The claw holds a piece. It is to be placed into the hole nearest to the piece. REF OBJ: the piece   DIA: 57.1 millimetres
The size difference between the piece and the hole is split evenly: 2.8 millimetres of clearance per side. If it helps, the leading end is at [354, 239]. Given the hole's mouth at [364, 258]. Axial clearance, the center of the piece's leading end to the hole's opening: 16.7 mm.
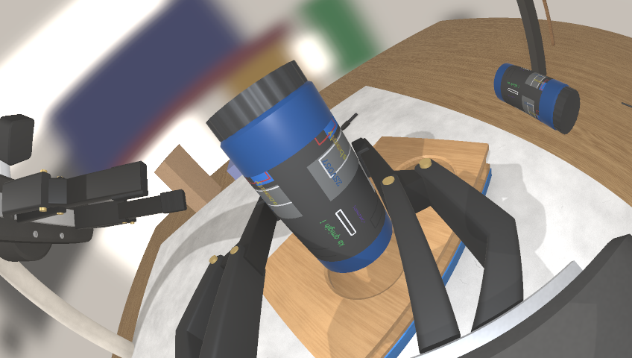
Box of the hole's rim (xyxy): [326, 224, 405, 296]
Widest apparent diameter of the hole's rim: 85 px
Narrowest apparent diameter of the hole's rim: 66 px
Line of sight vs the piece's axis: 47 degrees
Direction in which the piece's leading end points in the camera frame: [0.52, 0.74, 0.43]
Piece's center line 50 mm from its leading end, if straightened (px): [321, 189]
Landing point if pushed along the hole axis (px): [363, 251]
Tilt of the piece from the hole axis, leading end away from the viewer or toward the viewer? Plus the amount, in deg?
Toward, 4 degrees
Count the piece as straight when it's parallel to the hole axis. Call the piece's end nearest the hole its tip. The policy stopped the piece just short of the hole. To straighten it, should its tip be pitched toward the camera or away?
Its tip should be pitched away from the camera.
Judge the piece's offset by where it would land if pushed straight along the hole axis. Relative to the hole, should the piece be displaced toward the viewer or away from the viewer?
Toward the viewer
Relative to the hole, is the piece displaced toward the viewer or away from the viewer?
Away from the viewer
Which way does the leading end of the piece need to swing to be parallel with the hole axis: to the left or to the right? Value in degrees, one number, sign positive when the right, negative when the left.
-1
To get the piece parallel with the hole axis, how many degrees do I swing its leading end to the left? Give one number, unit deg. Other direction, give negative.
1
